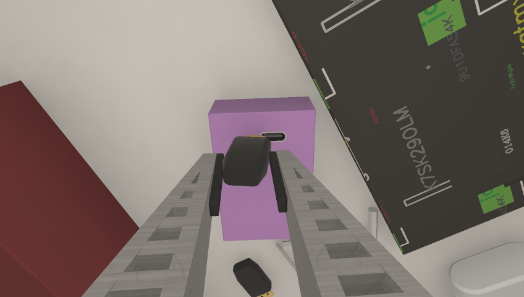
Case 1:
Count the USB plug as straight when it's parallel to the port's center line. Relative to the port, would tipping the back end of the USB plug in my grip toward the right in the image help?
Yes

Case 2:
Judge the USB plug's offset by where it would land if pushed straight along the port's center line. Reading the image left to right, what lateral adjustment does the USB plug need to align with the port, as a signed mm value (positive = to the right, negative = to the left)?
+6.6 mm

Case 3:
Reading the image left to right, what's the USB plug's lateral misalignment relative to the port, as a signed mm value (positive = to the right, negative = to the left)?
-6.6 mm
